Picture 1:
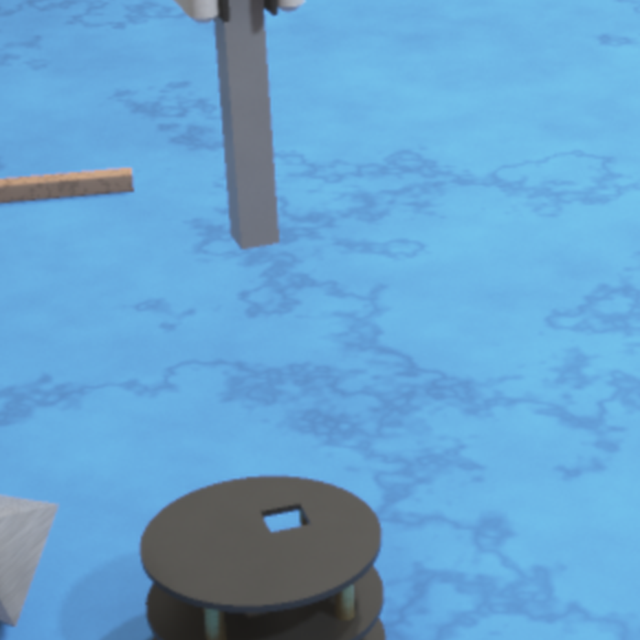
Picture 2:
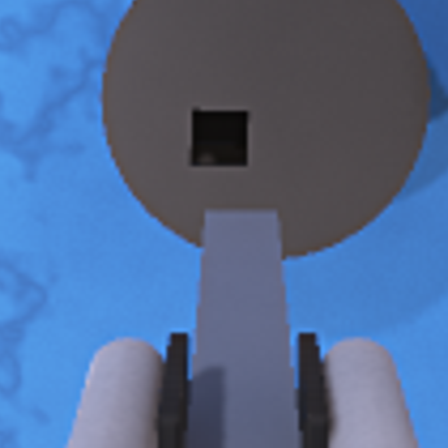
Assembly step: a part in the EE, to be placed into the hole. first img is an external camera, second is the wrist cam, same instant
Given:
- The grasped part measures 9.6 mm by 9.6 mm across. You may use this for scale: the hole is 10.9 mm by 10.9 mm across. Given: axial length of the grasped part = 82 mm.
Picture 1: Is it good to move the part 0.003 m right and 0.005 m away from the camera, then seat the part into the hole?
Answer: Not yet. Twist the part 2° clockwise, as seen from its rear end. Then make that move, and push it straight in.
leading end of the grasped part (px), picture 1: (254, 239)
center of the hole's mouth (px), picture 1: (285, 517)
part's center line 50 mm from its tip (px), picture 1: (240, 41)
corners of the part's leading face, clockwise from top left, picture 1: (230, 235), (267, 228), (279, 243), (241, 249)
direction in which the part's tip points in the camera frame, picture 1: [0.02, 0.89, 0.45]
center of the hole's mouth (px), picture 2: (219, 138)
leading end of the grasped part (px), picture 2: (241, 246)
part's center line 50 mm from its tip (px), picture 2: (242, 400)
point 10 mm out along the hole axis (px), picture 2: (218, 150)
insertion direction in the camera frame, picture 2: [0.00, -0.31, 0.95]
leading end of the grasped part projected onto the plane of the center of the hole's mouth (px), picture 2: (241, 120)
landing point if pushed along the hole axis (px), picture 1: (274, 527)
